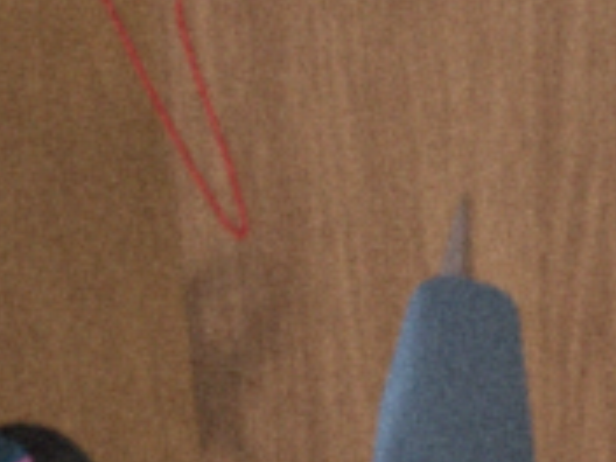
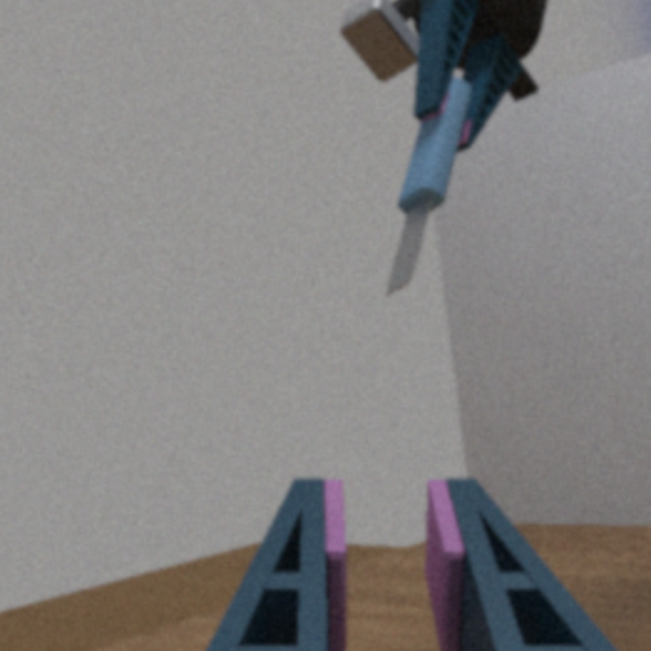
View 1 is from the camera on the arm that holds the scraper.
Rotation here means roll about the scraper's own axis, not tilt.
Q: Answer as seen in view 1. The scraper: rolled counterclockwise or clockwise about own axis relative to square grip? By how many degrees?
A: Clockwise, 13.9°
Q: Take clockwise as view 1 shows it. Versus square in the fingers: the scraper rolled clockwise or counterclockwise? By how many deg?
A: Clockwise, 13.9°
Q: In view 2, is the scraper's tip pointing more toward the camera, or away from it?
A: Toward
